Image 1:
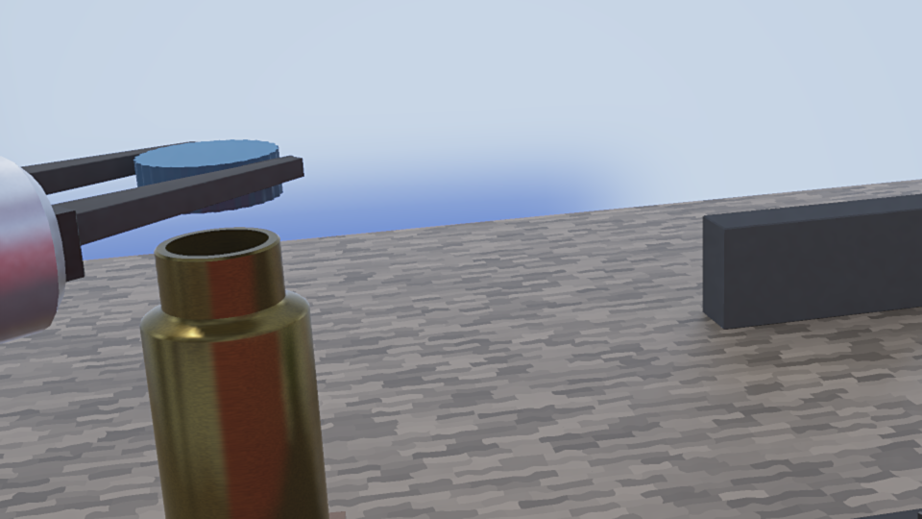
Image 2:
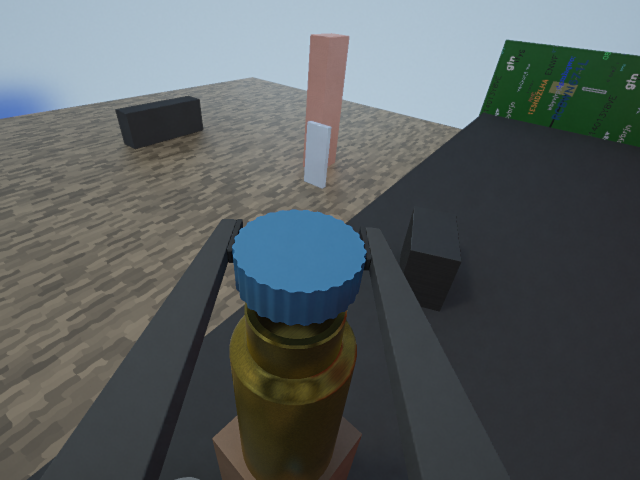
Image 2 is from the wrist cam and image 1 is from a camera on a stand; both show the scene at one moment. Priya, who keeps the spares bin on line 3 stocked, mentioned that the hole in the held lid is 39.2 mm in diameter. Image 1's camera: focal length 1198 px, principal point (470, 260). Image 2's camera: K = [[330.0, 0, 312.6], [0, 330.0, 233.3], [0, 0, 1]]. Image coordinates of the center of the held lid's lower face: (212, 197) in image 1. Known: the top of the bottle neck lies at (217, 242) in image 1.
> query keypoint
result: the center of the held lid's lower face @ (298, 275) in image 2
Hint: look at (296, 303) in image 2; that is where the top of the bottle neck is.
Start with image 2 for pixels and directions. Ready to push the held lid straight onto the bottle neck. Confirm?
Yes. It's lined up and straight, so slide it straight on.

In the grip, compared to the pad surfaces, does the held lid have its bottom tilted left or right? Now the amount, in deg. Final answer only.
0.0 degrees
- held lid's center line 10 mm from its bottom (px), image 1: (208, 165)
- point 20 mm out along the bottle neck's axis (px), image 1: (210, 179)
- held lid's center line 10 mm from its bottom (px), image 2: (299, 253)
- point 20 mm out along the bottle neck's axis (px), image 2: (298, 263)
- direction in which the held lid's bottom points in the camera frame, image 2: [-0.07, 0.81, 0.58]
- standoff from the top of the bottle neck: 14.3 mm
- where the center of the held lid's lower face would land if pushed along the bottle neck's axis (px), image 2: (296, 303)
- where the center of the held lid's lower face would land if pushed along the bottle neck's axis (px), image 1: (217, 242)
